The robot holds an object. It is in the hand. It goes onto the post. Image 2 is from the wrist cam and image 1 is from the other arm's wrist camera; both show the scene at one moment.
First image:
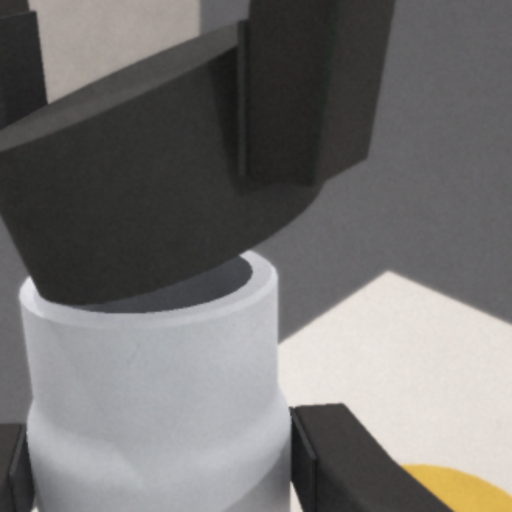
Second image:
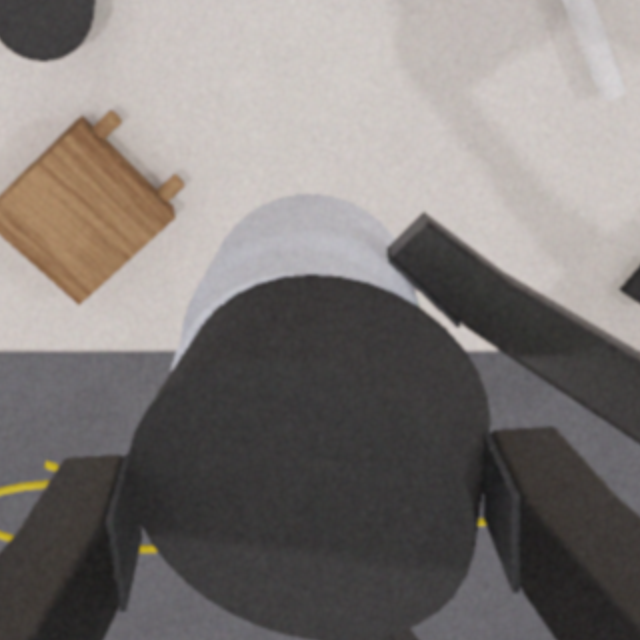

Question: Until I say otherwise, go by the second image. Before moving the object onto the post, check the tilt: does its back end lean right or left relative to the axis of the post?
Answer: left

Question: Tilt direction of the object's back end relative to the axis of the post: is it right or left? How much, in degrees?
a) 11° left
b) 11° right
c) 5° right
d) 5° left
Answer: a

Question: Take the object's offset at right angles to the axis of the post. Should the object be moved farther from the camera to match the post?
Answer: Yes

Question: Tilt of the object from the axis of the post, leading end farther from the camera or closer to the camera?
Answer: closer

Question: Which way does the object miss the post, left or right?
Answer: right

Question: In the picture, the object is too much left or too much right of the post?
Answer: Too much right
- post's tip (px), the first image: (145, 274)
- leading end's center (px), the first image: (174, 228)
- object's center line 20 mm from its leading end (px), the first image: (119, 95)
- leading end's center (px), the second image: (329, 411)
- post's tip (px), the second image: (296, 402)
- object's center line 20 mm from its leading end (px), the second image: (295, 504)
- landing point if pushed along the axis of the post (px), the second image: (330, 393)
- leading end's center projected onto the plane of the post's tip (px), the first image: (177, 277)

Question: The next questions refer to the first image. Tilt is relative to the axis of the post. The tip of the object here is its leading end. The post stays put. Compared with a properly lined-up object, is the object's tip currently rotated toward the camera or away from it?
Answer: The tip is rotated 2° away from the camera.

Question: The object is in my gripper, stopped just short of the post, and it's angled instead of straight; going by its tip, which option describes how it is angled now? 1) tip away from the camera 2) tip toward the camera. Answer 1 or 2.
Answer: 1
